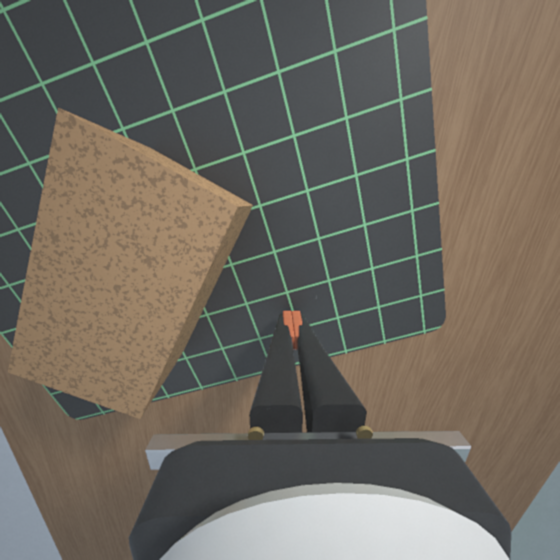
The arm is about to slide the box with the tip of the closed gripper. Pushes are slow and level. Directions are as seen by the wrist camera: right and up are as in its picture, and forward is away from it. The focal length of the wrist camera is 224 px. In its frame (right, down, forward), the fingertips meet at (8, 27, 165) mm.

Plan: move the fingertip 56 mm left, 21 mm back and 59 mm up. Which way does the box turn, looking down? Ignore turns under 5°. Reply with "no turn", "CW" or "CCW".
CCW
